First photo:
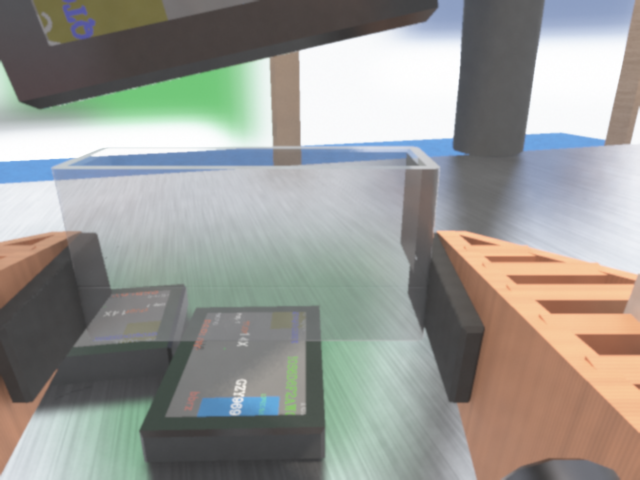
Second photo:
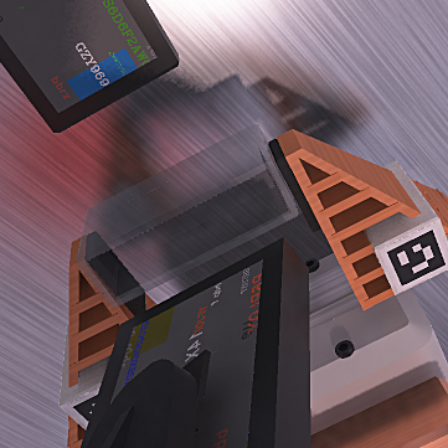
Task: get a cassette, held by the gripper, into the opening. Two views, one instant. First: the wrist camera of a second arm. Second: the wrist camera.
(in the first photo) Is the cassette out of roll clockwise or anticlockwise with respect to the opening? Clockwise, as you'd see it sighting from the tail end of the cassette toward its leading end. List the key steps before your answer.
Across its leading end, its midline runs from [54, 106] to [414, 24]
Matched to the opening, that would run from [66, 103] to [421, 22]
So it's rolled about 8° anticlockwise
Answer: anticlockwise
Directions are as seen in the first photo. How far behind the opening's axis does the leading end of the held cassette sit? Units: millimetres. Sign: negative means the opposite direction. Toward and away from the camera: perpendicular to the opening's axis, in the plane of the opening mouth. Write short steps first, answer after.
The first photo: leading end at [238, 64], opening at [253, 156]
The second photo: leading end at [212, 294], opening at [189, 237]
Let g be the gap along the axis, d the offset away from the first photo's camera, and s the offset to the right in the first photo
s ≈ -1.1 mm
In the first photo it looks 9.6 mm out along the axis: 0.98 g + 0.2 d = 9.6
In the second photo it looks 11.9 mm out along the axis: 0.47 g - 0.72 d - 0.51 s = 11.9
Solving: g = 11.5 mm, d = -8.3 mm
Answer: -8.3
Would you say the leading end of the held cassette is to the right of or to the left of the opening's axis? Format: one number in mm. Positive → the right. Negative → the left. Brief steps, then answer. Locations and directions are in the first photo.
Leading end at [238, 64], opening at [253, 156]
Gap along the axis ≈ 11.5 mm
Pushed straight in, it lands at [245, 171]
Its miss has a component of 8.9 px to the left
Scale that way ≈ 8.16 px/mm
Offset = 8.9 / 8.16 = 1.1 mm
Answer: -1.1
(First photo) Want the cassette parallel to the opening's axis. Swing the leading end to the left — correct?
yes
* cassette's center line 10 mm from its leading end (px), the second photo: [206, 326]
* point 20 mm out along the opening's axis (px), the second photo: [192, 287]
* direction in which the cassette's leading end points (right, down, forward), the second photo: [-0.01, -0.61, 0.79]
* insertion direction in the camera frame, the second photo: [-0.19, -0.52, 0.84]
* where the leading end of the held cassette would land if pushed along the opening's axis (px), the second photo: [209, 265]
